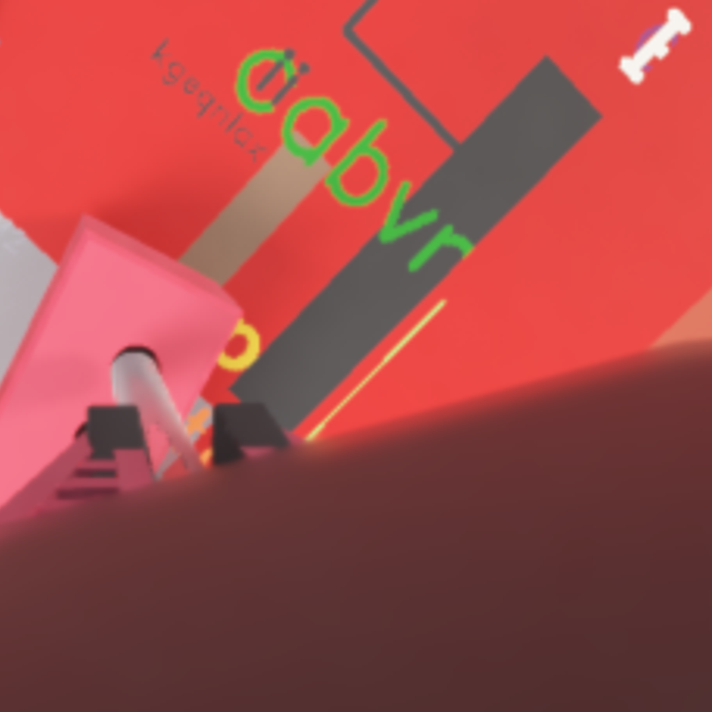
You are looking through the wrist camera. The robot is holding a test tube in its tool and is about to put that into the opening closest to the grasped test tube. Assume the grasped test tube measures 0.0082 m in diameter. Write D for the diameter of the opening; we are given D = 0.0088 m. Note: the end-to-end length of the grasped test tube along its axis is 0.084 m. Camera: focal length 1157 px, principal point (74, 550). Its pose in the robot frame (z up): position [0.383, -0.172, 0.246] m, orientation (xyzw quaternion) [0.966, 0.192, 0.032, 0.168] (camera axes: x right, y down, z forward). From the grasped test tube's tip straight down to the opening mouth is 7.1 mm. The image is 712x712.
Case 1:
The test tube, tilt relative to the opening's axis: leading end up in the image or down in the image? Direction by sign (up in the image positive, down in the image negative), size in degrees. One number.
0
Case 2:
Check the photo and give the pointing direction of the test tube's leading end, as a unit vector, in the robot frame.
[-0.03, -0.01, -1.00]
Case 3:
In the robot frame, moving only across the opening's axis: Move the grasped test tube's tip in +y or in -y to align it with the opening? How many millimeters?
0 mm
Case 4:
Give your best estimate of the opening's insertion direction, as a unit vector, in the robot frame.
[0.00, 0.00, -1.00]
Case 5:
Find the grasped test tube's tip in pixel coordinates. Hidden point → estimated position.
(132, 375)
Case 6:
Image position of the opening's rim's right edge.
(160, 369)
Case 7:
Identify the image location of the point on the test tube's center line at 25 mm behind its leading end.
(145, 408)
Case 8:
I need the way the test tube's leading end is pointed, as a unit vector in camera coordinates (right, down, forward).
[-0.03, -0.34, 0.94]
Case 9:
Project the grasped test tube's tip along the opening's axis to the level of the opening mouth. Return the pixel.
(130, 367)
